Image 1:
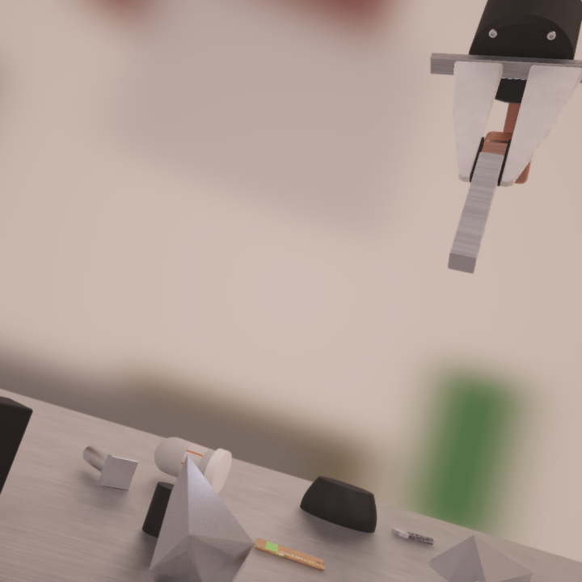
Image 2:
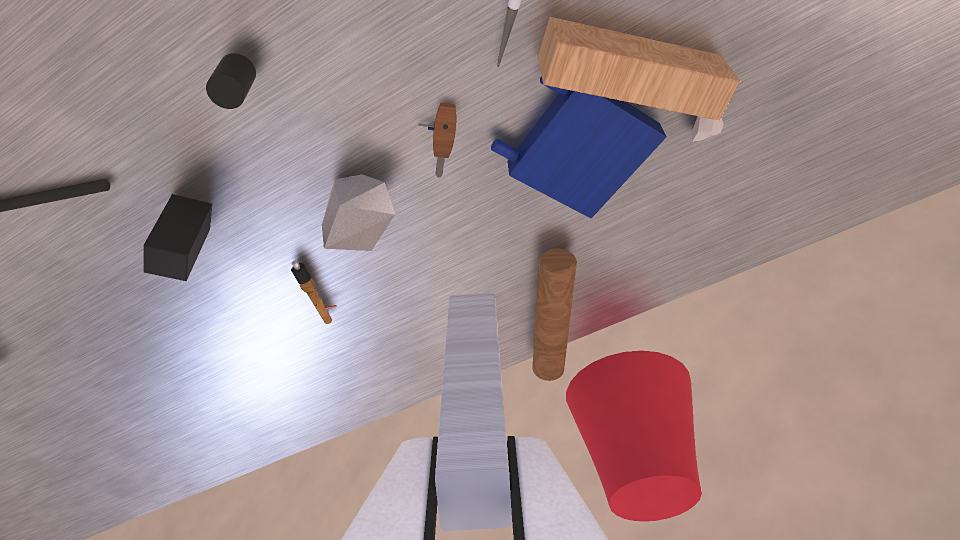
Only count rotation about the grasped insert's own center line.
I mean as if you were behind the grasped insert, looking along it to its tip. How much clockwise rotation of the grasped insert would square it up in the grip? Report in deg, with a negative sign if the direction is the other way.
4
